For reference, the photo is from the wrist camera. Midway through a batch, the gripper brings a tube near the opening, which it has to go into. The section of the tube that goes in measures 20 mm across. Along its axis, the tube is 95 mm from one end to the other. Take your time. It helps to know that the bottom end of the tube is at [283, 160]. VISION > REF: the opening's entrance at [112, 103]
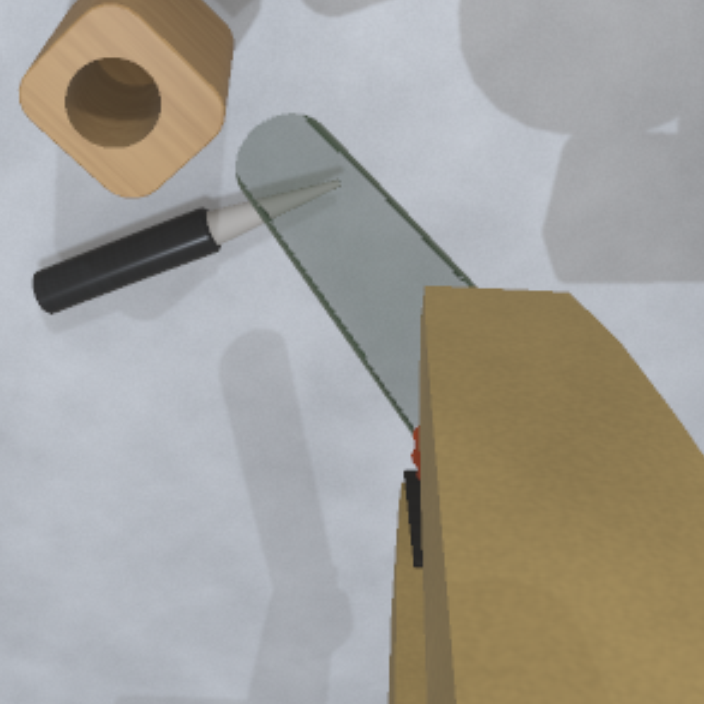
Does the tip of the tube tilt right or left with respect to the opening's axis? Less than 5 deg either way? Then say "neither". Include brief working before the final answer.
Tip at [283, 160]
50 mm back along its center line: [389, 287]
If it were straight, that would be at [286, 290]
The difference has a component of 101.8 px right
At about 6.51 px/mm, that's 101.8 / 6.51 = 15.6 mm
Its back end leans asin(15.6 / 50) = 18° that way, so its tip points left
Answer: Left
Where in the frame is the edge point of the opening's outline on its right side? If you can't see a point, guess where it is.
[160, 111]
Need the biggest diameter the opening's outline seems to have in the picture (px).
96
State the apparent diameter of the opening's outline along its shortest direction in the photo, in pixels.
90
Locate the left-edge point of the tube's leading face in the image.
[239, 156]
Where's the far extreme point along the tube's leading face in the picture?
[274, 202]
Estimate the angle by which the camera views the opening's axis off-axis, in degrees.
21
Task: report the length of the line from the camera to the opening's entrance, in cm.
23.0 cm
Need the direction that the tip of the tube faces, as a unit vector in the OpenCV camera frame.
[-0.37, -0.56, 0.74]
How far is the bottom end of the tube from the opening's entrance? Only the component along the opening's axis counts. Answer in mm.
26.0 mm
